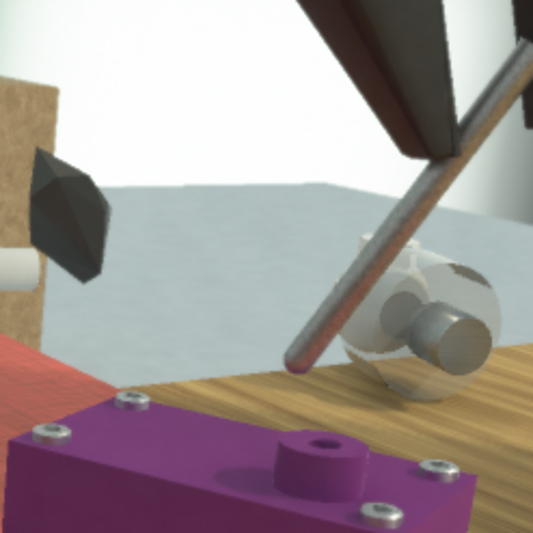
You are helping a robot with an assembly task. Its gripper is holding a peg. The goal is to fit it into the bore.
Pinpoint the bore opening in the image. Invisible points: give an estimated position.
(323, 443)
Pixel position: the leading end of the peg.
(289, 371)
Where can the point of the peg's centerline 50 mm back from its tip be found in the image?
(493, 103)
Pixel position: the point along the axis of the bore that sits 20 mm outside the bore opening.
(341, 323)
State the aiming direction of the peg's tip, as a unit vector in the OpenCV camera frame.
[-0.55, 0.77, 0.32]
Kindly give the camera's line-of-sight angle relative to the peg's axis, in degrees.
82°
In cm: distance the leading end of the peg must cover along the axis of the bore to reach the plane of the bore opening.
1.2 cm
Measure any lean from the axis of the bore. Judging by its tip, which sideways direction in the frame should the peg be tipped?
Right
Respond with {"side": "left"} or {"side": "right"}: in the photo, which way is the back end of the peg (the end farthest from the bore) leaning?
{"side": "right"}
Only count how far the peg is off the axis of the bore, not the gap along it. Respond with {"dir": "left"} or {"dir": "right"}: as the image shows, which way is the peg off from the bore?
{"dir": "left"}
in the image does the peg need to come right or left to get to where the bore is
right
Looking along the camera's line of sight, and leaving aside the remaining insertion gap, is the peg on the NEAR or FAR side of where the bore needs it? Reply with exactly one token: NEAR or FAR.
NEAR
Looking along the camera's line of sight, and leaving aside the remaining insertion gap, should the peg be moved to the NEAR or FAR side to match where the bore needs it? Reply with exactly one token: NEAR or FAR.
FAR
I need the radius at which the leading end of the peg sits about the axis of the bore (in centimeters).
0.8 cm
